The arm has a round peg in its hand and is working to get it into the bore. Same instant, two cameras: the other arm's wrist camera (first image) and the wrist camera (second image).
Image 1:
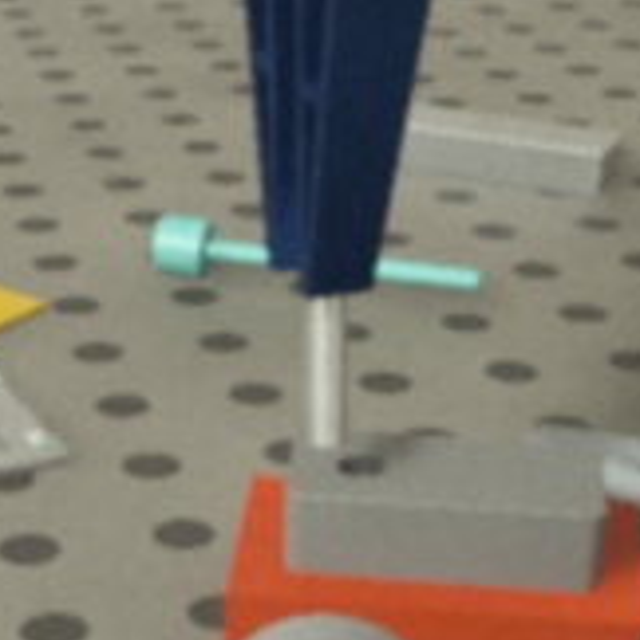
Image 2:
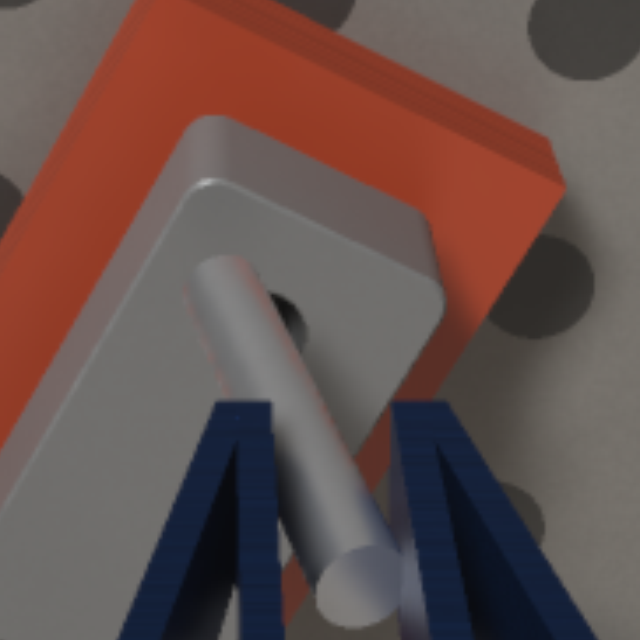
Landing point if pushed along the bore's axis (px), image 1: (324, 481)
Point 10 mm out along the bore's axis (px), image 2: (261, 400)
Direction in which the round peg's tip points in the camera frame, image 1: [0.01, 0.98, 0.18]
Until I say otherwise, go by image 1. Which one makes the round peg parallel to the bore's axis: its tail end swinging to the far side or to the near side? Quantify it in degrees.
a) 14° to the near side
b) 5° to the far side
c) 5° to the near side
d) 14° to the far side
a
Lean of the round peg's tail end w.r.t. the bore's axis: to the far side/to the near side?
Far side
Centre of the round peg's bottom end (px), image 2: (221, 290)
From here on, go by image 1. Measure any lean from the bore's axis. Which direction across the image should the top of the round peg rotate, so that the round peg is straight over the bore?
Right
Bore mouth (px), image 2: (258, 334)
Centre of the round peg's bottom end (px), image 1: (326, 442)
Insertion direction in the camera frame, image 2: [0.00, -0.30, 0.95]
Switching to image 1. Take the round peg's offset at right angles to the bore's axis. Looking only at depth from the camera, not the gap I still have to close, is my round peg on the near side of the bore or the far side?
It's on the near side.
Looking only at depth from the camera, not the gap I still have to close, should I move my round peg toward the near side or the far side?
Toward the far side.
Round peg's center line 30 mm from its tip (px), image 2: (340, 539)
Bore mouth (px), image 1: (361, 465)
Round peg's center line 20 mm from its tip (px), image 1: (326, 304)
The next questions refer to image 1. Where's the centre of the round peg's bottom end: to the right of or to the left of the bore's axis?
Left
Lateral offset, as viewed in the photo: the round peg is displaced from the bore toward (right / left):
Left
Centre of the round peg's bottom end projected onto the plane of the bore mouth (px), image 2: (221, 251)
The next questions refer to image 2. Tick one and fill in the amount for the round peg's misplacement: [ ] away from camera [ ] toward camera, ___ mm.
Toward camera, 7 mm
